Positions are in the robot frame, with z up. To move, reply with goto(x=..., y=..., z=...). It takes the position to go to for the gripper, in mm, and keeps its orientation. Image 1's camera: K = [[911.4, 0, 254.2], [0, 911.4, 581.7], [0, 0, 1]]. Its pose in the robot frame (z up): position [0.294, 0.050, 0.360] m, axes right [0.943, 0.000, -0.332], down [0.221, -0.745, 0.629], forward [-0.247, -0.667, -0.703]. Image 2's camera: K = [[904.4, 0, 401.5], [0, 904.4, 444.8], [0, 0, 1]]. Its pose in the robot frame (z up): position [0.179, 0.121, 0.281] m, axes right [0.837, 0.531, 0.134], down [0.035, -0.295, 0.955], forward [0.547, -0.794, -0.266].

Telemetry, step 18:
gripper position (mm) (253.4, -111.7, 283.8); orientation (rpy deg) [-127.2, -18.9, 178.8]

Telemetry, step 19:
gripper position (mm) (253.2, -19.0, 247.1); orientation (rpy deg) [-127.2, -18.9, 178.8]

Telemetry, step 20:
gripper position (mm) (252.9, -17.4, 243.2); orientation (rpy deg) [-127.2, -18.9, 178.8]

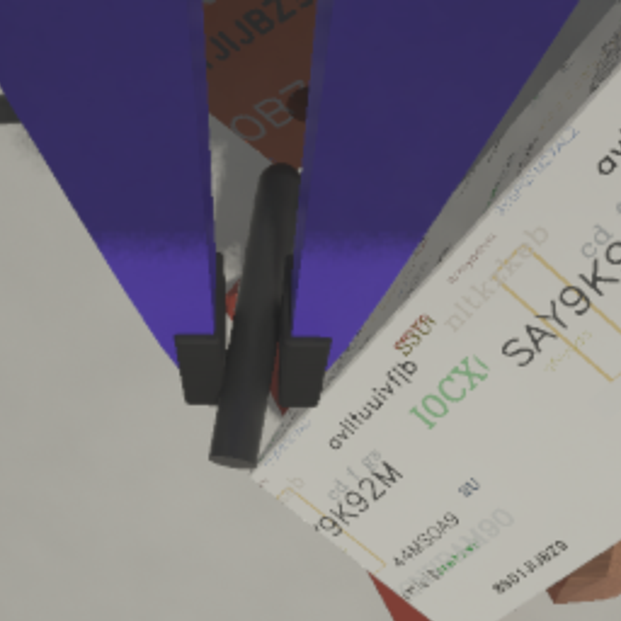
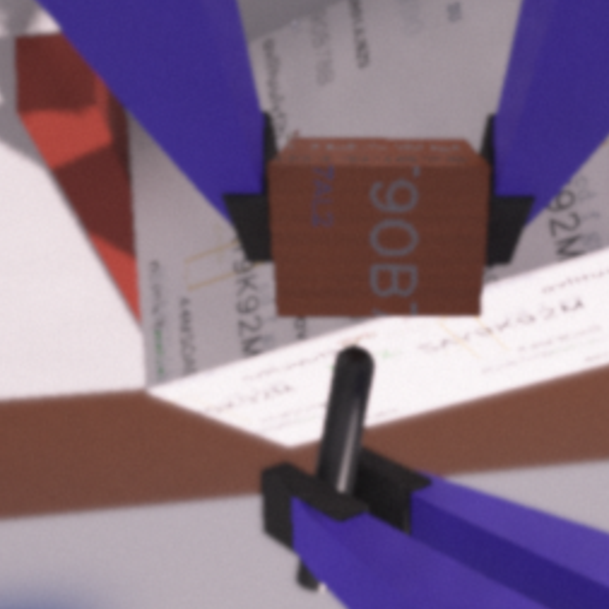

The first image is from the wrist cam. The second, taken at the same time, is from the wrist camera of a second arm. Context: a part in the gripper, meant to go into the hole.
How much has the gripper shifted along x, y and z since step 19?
(-0.3, 1.6, -3.9)

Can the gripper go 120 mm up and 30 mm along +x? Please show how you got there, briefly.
Now at (252.9, -17.4, 243.2)
Move by (30.0, 0.0, 120.0)
x: 252.9 + 30.0 = 282.9
y: -17.4 + 0.0 = -17.4
z: 243.2 + 120.0 = 363.2
Final answer: goto(x=282.9, y=-17.4, z=363.2)
